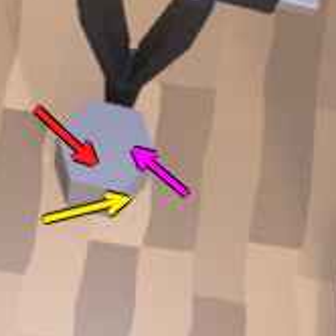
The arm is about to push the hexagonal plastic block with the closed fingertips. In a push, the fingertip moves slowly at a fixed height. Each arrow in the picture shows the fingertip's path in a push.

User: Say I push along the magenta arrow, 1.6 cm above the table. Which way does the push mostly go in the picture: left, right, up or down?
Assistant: left

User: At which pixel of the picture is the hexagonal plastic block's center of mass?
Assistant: [102, 161]

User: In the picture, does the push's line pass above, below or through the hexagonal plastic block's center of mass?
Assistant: Above it

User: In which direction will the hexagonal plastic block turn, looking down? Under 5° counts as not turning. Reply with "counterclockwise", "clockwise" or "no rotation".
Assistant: counterclockwise
